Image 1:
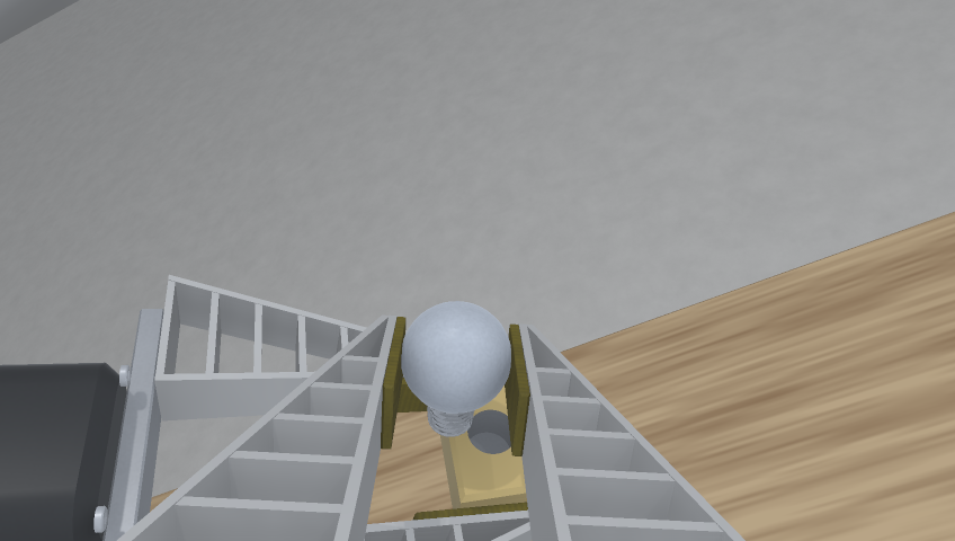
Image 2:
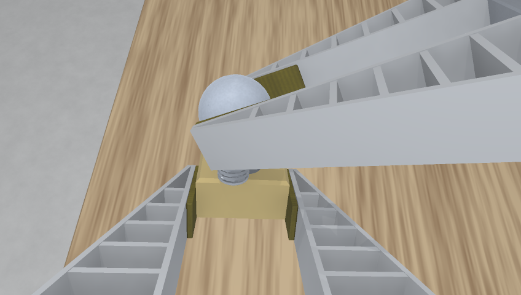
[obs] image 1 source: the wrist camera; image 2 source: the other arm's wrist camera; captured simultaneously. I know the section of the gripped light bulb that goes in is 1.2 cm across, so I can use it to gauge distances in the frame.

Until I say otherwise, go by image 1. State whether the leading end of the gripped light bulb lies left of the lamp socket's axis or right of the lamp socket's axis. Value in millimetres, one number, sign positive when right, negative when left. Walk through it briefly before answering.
Leading end at (450, 417), lamp socket at (491, 431)
Gap along the axis ≈ 1.3 mm
Pushed straight in, it lands at (449, 419)
Its miss has a component of 43.3 px left
Scale that way ≈ 3.91 px/mm
Offset = 43.3 / 3.91 = 11.1 mm
Answer: -11.1

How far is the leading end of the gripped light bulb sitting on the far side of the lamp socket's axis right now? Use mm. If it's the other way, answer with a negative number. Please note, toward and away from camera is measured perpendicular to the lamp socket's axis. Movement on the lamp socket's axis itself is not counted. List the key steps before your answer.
Image 1: leading end at (450, 417), lamp socket at (491, 431)
Image 2: leading end at (233, 176), lamp socket at (245, 165)
Let g be the gap along the axis, d the offset away from image 1's camera, and s the offset to the right in image 1
s ≈ -11.1 mm
In image 1 it looks 1.3 mm out along the axis: 0.49 g + 0.87 d + 0.05 s = 1.3
In image 2 it looks -4.6 mm out along the axis: 0.83 g + 0.15 d + 0.54 s = -4.6
Solving: g = 1.4 mm, d = 1.3 mm
Answer: 1.3

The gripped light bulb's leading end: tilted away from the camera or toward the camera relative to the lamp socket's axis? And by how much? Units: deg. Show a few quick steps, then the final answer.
Leading end at (450, 417)
30 mm back along its center line: (457, 348)
If it were straight, that would be at (457, 348)
The difference has a component of 0.0 px toward the camera
At about 3.68 px/mm, that's 0.0 / 3.68 = 0.0 mm
Its tail end leans asin(0.0 / 30) = 0° that way
Answer: 0 deg

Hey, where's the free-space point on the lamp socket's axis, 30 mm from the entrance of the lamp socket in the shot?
(505, 365)

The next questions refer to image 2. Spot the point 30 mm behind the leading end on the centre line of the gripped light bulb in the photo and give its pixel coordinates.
(236, 103)

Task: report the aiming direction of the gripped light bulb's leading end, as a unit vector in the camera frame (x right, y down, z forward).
[-0.08, 0.85, 0.52]

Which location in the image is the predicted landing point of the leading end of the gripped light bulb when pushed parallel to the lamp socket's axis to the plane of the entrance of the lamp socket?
(233, 179)
